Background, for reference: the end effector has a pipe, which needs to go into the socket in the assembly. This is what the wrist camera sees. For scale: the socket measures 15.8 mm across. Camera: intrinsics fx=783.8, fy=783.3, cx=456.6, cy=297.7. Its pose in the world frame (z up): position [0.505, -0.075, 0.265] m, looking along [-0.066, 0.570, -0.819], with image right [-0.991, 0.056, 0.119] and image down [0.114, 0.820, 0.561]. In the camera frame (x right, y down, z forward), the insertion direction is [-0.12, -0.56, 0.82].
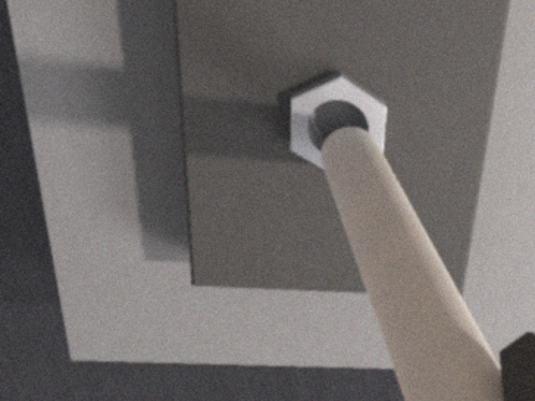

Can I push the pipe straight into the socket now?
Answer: Not yet. Tilt the pipe's tail end 8° left and 4° away from the camera, pivoting on its tip. Shift the pipe 3.0 mm left and 3.9 mm toward the camera. Then push it straight in.
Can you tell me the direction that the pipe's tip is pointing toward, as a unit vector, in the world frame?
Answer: [0.15, 0.05, -0.99]
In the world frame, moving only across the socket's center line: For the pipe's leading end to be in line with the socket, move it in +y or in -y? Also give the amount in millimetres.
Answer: -y, 4.3 mm
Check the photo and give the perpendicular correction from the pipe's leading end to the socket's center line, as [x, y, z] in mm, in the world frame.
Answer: [2.5, -4.3, 0.0]
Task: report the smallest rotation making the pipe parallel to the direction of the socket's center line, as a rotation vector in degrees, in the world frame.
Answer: [-3, 9, 0]
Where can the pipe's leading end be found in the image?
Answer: [350, 155]
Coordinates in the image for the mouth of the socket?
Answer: [338, 129]
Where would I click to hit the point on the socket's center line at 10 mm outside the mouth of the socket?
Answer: [338, 144]
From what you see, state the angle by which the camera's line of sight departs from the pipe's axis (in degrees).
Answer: 22°
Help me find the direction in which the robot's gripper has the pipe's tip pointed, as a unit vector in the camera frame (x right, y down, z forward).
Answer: [-0.27, -0.49, 0.83]
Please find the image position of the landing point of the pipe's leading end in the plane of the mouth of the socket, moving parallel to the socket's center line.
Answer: [349, 143]
